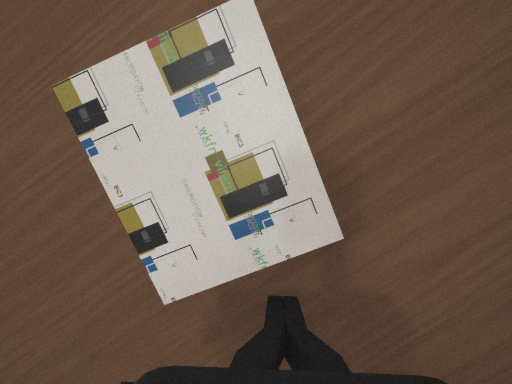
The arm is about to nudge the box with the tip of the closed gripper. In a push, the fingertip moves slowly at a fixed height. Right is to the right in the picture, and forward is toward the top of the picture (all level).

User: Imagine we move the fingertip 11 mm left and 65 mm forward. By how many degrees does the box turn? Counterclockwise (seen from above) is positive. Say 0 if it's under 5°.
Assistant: 9
